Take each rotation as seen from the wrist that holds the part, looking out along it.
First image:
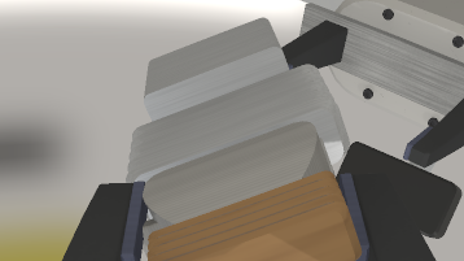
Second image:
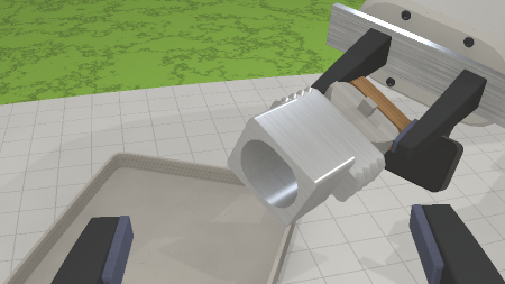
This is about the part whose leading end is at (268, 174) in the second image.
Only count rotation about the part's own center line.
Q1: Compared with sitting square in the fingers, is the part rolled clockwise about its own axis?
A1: no
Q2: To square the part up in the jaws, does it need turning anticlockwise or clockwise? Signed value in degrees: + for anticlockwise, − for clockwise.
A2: -18
